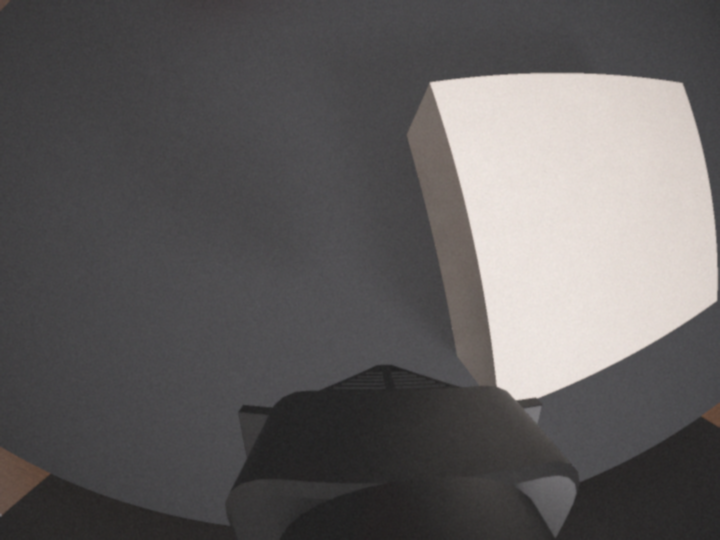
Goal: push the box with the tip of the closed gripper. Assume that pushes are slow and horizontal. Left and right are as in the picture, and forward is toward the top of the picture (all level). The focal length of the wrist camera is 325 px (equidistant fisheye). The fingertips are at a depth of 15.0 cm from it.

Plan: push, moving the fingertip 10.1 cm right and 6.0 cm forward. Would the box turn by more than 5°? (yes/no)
no
